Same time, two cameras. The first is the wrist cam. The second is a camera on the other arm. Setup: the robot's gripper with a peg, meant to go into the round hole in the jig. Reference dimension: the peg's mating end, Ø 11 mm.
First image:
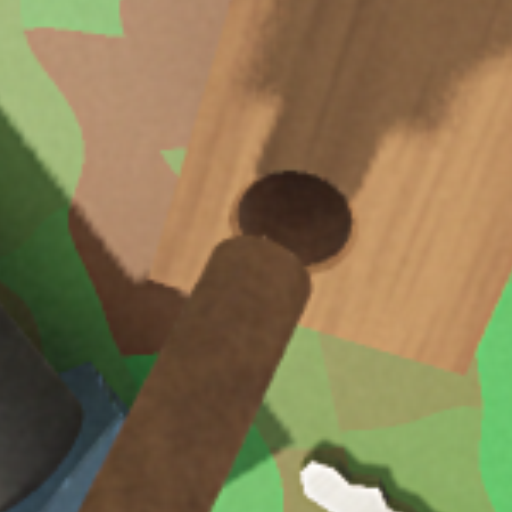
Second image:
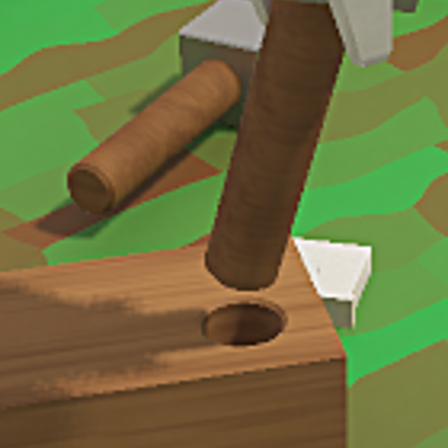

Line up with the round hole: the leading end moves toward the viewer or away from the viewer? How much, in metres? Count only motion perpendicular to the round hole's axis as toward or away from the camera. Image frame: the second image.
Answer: away, 0.0021 m
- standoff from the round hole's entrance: 0.0099 m
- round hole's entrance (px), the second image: (242, 321)
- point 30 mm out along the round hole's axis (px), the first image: (253, 402)
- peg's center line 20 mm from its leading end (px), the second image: (271, 159)
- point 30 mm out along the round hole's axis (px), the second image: (235, 141)
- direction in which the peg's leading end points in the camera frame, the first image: [0.42, -0.68, 0.61]
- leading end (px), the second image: (239, 271)
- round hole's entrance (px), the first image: (293, 223)
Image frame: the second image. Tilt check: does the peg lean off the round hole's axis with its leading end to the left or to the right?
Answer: left
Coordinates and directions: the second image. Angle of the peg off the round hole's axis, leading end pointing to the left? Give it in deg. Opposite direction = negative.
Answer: 14
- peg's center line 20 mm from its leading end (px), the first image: (194, 411)
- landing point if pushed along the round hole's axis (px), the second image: (241, 328)
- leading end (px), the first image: (263, 268)
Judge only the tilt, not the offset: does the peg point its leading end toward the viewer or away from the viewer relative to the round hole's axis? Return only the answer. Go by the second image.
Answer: away
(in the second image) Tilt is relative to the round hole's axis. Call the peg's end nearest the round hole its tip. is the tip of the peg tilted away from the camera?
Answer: yes
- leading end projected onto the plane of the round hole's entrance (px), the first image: (276, 214)
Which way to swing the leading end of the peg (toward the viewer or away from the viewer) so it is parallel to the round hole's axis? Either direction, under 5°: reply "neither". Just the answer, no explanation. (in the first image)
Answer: away
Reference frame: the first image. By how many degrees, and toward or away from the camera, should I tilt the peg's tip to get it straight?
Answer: 12 degrees, away from the camera.
